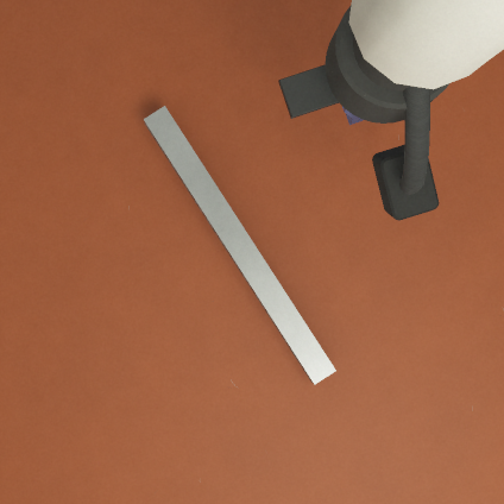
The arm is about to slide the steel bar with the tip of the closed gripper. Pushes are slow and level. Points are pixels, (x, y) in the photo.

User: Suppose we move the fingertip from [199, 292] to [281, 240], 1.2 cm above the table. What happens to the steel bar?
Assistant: It slides, and turns counterclockwise by about 20° (seen from above).
